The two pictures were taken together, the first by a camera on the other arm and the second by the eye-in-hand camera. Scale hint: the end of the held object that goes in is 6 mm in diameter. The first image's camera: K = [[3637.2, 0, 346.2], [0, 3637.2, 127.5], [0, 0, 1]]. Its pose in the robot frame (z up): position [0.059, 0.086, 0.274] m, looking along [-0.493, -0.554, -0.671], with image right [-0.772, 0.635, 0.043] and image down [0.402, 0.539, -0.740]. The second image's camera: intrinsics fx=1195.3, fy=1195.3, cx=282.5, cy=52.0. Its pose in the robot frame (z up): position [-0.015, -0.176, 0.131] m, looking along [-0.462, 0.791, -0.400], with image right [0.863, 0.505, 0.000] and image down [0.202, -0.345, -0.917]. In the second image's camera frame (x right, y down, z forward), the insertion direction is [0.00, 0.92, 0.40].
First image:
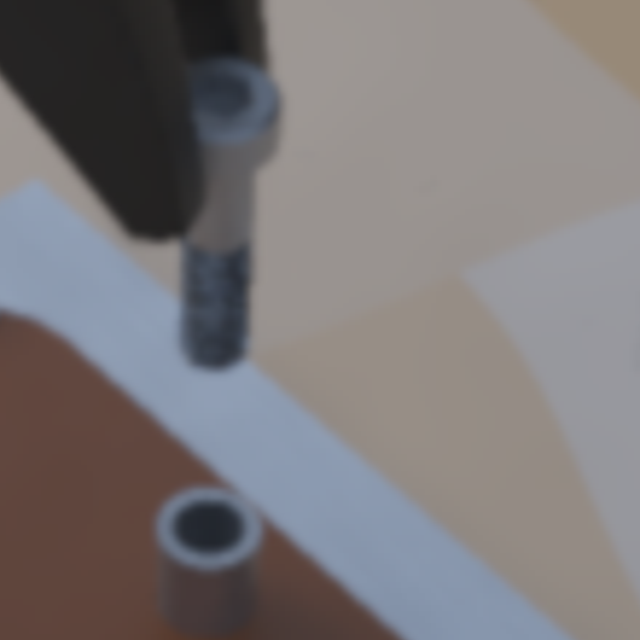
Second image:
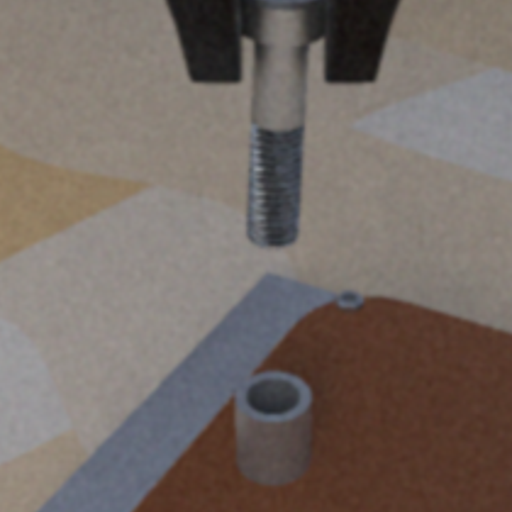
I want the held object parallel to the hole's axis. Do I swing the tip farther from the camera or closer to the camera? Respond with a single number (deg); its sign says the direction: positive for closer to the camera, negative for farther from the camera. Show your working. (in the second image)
If it were straight, the held object would be seen about 58° from end-on
It's seen about 59° from end-on
Its tail end leans 59 - 58 = 1° farther from the camera, so its tip points closer to the camera
Answer: -1
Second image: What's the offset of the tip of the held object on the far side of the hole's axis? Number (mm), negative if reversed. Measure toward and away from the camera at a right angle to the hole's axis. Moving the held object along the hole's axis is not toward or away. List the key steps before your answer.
The second image: tip at [272, 236], hole at [273, 396]
The first image: tip at [213, 347], hole at [209, 527]
Let g be the gap along the axis, d the offset away from the second image's camera, and s the offset to the right in the second image
s ≈ 0.0 mm
In the second image it looks 17.2 mm out along the axis: 0.77 g + 0.64 d = 17.2
In the first image it looks 0.0 mm across the axis (right is positive): 0.94 d - 0.34 s = 0.0
Solving: g = 22.3 mm, d = 0.0 mm
Answer: 0.0
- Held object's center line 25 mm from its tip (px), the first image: [221, 134]
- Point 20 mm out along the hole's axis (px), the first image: [213, 366]
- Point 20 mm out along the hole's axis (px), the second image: [272, 254]
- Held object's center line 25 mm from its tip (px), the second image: [282, 28]
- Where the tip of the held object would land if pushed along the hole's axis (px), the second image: [273, 396]
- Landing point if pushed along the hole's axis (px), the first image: [209, 526]
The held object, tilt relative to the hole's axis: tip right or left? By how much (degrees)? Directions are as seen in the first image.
0 degrees
